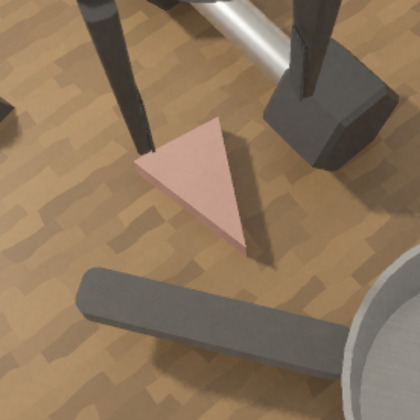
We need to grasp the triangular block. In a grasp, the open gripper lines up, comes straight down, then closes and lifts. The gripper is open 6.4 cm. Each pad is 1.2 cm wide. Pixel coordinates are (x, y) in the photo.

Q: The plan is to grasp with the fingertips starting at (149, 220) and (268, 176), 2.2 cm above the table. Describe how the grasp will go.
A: A finger catches its edge, and pushes it aside.
